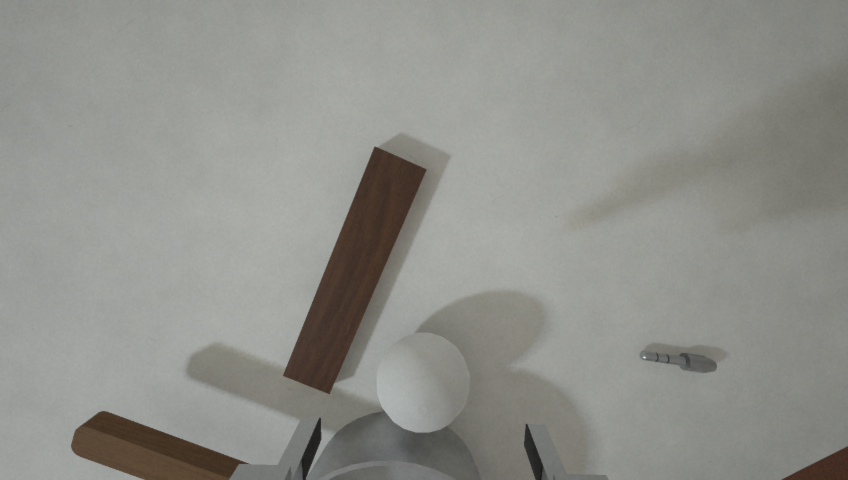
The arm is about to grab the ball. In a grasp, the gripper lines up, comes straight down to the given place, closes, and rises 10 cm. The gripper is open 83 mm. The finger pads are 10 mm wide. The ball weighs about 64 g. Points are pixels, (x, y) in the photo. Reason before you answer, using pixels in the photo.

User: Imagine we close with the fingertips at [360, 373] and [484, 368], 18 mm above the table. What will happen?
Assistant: Way in: clear.
The fingers overlap it by 41 mm from their tips.
Width at the pads: 58 mm
Once gripped, the pads press on it head-on.
Weight: about 64 g
Center of mass: [423, 380], 0 mm horizontally from the middle of where it's gripped
The pads can hold that.
Answer: It's held firmly, and lifts cleanly.
